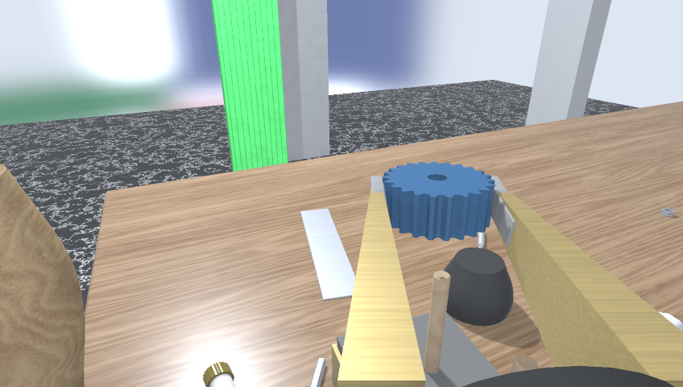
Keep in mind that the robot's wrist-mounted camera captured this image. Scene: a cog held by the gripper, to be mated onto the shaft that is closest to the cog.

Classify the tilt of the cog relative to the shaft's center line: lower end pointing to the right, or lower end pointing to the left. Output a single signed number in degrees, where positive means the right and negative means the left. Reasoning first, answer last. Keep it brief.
Lower end at (434, 216)
10 mm back along its center line: (436, 193)
If it were straight, that would be at (436, 193)
The difference has a component of 0.7 px to the left
At about 2.64 px/mm, that's 0.7 / 2.64 = 0.3 mm
Its top leans asin(0.3 / 10) = 2° that way, so its lower end points to the right
Answer: 2

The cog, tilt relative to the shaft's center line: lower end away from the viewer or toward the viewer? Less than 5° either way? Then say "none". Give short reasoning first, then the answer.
If it were straight, the cog would be seen about 63° from end-on
It's seen about 66° from end-on
Its top leans 66 - 63 = 3° away from the viewer, so its lower end points toward the viewer
Answer: none

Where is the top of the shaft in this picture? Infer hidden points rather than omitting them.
(442, 274)

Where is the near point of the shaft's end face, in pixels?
(441, 278)

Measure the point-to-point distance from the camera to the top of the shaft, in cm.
17.8 cm

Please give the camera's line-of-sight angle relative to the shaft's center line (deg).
55°

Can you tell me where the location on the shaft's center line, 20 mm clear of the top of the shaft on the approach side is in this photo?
(447, 233)

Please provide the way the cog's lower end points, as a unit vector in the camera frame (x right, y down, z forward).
[0.02, 0.93, 0.36]

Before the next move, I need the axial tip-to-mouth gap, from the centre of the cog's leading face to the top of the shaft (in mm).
26.9 mm

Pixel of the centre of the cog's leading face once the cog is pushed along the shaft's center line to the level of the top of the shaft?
(428, 272)
